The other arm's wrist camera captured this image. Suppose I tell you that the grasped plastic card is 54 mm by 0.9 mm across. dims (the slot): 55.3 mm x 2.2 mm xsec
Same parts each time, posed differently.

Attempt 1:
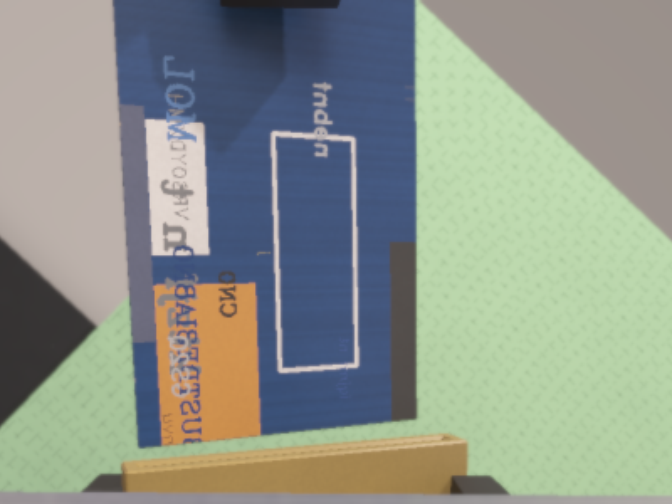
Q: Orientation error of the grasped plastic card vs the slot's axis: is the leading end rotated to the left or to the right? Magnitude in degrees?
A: 0 deg
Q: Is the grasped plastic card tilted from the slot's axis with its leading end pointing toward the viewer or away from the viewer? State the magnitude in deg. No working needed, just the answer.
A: 0 deg

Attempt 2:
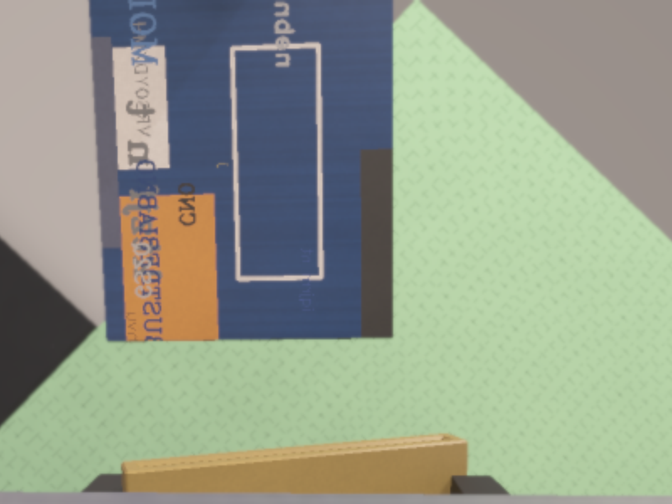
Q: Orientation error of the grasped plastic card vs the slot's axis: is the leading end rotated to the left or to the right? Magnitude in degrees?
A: 0 deg
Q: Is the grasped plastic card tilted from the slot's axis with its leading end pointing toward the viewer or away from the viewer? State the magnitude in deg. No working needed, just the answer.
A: 0 deg

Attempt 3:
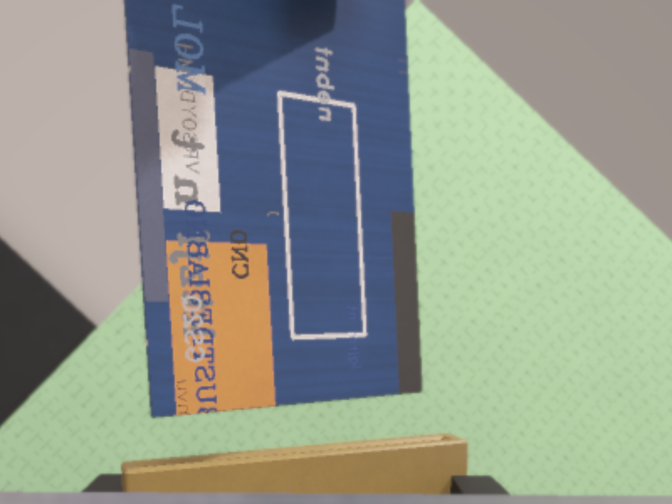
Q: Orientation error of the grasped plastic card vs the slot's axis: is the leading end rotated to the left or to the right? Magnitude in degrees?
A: right, 2 deg
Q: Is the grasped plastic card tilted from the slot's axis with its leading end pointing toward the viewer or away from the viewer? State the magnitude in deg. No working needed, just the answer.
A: toward, 5 deg

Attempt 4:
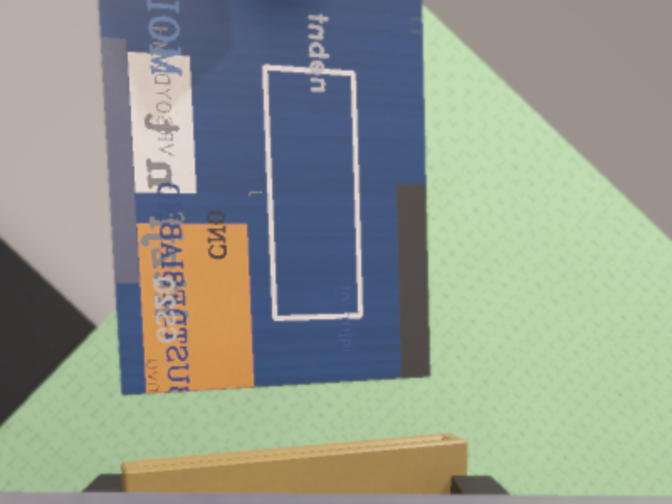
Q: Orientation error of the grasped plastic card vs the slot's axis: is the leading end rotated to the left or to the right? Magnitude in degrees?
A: right, 1 deg
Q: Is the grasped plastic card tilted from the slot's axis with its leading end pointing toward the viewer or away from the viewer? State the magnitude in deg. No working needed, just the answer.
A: toward, 3 deg

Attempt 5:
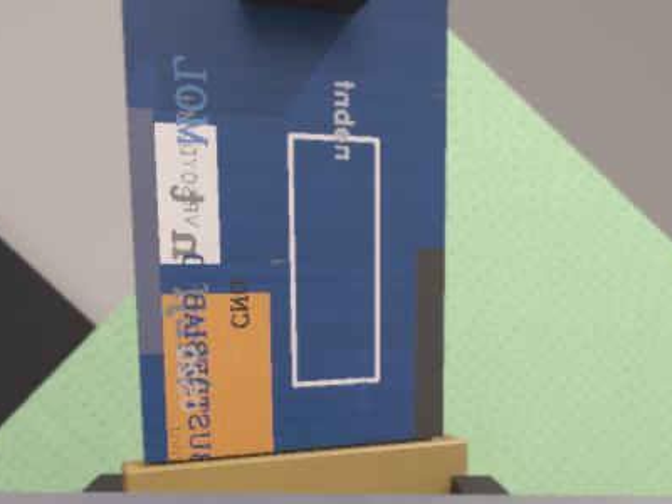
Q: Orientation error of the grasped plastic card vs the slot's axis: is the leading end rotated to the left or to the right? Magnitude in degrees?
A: 0 deg
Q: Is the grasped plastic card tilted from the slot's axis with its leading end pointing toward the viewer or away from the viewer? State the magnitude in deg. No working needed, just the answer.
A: 0 deg
